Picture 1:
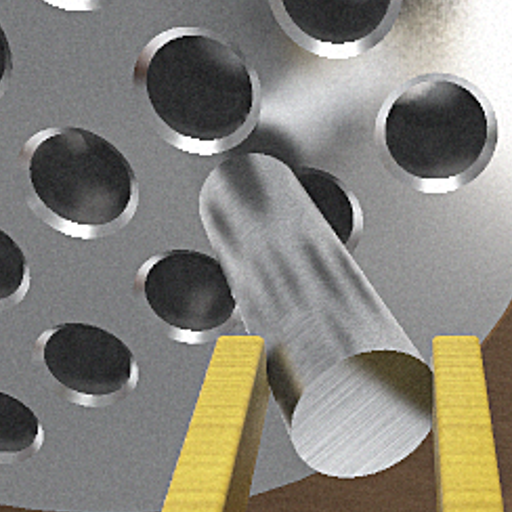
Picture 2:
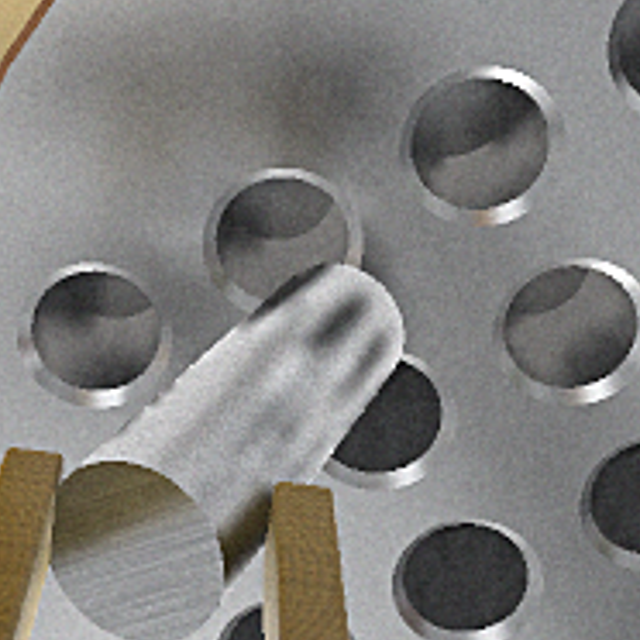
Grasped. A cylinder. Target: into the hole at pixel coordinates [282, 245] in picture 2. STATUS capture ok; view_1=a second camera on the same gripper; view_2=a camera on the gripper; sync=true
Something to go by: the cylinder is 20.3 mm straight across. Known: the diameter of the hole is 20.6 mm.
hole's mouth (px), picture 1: (304, 221)
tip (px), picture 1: (251, 203)
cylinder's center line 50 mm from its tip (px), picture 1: (323, 334)
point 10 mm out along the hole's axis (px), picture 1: (300, 243)
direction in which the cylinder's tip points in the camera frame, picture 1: [-0.35, -0.52, 0.78]
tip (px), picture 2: (336, 329)
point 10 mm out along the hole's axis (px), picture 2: (284, 267)
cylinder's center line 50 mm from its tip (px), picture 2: (208, 469)
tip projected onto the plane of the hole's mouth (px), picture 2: (332, 304)
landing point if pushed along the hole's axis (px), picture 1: (258, 183)

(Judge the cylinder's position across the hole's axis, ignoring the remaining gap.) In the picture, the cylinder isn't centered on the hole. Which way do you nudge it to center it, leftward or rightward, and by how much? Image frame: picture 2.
Leftward, 6.6 mm

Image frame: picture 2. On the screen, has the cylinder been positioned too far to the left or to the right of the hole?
It has been positioned too far to the right.

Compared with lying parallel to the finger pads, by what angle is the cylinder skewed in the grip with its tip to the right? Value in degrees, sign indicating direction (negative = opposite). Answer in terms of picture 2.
21

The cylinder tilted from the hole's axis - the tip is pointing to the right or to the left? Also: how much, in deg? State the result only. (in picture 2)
right, 20 degrees

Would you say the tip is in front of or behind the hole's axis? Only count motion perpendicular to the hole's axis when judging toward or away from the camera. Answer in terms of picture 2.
behind

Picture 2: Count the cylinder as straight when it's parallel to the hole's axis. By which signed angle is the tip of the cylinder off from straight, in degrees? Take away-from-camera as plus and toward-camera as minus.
+5°

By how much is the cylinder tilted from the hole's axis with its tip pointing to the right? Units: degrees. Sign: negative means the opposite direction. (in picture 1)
-19

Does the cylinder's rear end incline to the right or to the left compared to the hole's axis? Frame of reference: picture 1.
right
